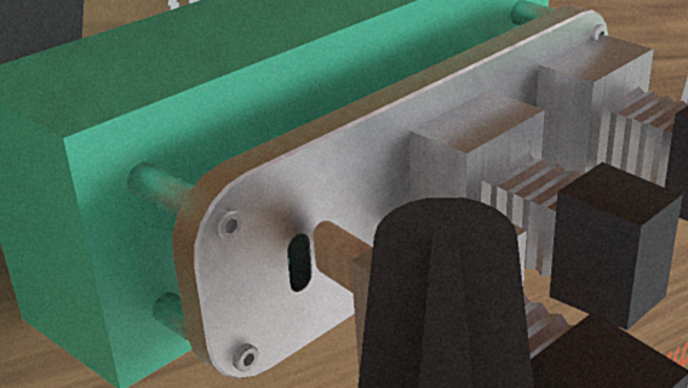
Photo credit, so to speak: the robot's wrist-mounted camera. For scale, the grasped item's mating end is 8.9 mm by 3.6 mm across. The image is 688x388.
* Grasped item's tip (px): (323, 245)
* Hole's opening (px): (299, 263)
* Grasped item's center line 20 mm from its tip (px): (420, 307)
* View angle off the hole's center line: 51 degrees
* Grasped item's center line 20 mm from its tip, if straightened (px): (427, 298)
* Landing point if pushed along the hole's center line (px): (312, 240)

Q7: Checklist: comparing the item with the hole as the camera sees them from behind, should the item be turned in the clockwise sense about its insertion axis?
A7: Yes

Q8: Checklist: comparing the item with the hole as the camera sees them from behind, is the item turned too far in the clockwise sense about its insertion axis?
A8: No

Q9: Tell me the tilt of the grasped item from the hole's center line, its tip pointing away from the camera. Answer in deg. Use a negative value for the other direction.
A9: 1

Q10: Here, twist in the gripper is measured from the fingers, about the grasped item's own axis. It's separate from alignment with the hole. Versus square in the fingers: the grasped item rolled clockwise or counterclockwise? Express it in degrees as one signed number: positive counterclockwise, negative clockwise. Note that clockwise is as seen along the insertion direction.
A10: 0

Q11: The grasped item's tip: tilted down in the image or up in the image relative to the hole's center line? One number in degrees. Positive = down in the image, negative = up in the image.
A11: -4

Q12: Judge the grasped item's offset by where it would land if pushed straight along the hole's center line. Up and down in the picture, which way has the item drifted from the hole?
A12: Up

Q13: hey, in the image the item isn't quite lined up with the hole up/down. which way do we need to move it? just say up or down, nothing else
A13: down
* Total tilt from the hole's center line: 4 degrees
